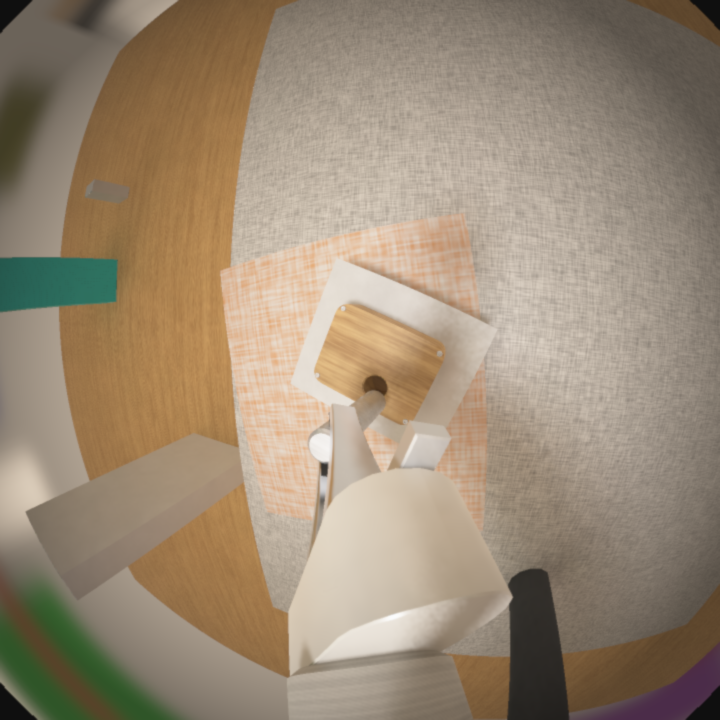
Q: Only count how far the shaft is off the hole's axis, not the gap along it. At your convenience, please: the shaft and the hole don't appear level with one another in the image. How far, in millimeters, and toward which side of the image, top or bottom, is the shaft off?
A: Toward the bottom, 7 mm
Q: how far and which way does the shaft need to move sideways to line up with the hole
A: 4 mm left
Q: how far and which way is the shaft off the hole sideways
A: 4 mm right
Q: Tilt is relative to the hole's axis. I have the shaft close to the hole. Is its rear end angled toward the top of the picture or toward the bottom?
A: Top
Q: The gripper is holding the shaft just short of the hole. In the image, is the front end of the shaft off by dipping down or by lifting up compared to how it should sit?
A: down
